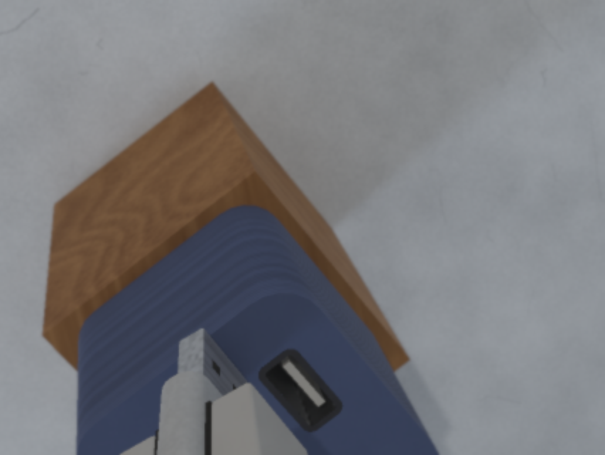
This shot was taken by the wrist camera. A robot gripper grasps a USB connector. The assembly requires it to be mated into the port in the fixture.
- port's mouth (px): [300, 390]
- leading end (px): [213, 361]
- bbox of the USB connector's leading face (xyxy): [178, 326, 247, 394]
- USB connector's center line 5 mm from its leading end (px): [213, 383]
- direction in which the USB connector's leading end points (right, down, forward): [0.00, -0.32, 0.95]
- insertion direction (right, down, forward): [-0.13, -0.22, 0.97]
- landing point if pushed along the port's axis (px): [213, 359]
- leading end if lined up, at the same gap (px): [301, 392]
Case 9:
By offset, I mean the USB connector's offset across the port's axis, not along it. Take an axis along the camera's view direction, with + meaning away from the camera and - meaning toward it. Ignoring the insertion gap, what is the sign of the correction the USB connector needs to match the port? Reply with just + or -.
+
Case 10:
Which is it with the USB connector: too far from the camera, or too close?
Too close to the camera, 10.2 mm.
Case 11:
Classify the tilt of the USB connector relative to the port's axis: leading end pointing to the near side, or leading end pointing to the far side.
near side
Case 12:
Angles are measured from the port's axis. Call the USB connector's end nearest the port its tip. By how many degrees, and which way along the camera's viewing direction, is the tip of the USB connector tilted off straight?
3.4° toward the camera
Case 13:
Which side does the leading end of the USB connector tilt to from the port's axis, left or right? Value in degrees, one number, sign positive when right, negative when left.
8.9
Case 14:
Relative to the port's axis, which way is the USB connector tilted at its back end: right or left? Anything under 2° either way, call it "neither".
left
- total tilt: 9.6°
